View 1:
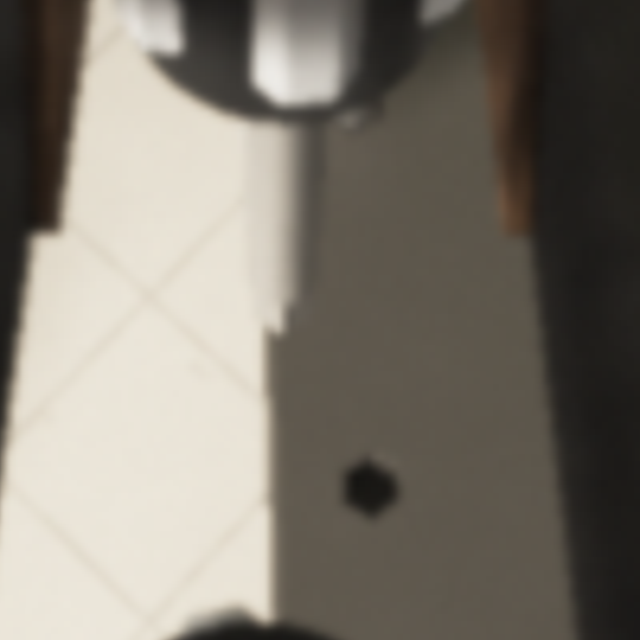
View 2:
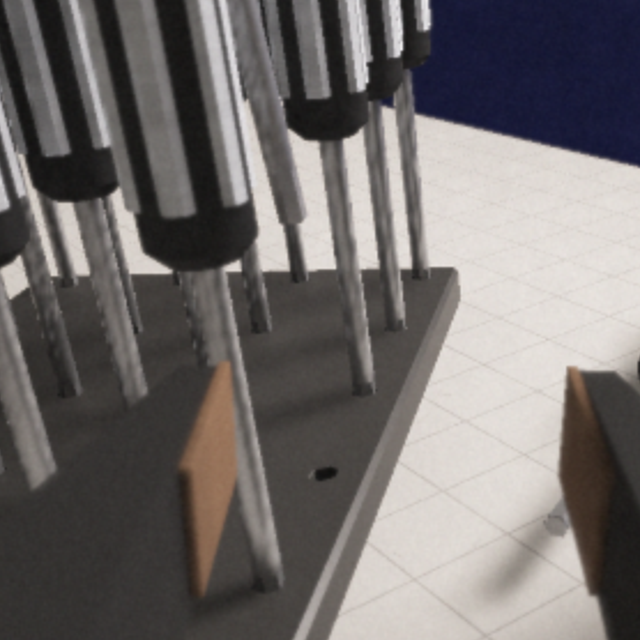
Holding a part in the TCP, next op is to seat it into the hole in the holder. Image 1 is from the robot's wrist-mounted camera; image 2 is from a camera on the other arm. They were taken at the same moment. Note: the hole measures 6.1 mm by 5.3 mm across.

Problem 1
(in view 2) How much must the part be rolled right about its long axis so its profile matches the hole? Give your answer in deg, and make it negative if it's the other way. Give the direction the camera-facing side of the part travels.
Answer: +2

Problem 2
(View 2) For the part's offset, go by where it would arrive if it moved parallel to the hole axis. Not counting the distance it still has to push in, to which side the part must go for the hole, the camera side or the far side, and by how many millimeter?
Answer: To the far side, 5.5 mm.

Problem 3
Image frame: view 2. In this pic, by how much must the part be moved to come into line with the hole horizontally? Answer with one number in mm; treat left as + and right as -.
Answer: +2.0 mm

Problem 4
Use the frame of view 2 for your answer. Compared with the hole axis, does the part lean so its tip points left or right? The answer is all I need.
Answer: right
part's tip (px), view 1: (283, 301)
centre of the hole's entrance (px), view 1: (371, 485)
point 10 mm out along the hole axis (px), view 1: (366, 467)
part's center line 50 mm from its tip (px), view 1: (284, 103)
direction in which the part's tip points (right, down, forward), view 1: [-0.07, 0.41, 0.91]
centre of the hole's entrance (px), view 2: (324, 473)
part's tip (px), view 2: (294, 221)
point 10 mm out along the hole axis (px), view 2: (317, 433)
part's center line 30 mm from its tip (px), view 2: (254, 59)
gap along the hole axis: 58.5 mm
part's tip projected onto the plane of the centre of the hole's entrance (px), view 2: (335, 484)
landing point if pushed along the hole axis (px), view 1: (333, 443)

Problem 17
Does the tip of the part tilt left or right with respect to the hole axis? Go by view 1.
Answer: left

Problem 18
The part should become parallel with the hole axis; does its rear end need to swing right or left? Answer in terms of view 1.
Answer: left
